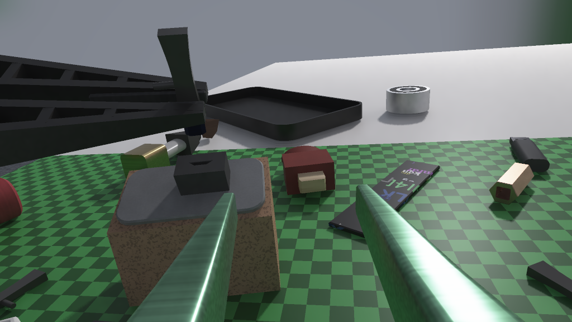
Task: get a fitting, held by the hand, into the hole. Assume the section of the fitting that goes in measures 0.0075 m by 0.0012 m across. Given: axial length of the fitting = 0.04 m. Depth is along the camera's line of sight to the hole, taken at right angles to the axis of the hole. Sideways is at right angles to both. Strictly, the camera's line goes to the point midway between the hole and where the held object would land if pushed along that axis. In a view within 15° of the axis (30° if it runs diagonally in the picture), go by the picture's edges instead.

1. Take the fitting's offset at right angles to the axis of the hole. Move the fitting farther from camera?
No

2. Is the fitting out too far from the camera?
Yes

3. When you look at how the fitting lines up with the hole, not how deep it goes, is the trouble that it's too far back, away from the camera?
Yes

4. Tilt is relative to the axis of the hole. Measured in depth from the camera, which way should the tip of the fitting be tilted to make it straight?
Toward the camera

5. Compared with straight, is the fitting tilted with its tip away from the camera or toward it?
It's tilted with its tip away from the camera.

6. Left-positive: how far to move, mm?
1 mm

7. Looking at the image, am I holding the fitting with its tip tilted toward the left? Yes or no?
Yes

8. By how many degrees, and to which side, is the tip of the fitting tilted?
2° to the left
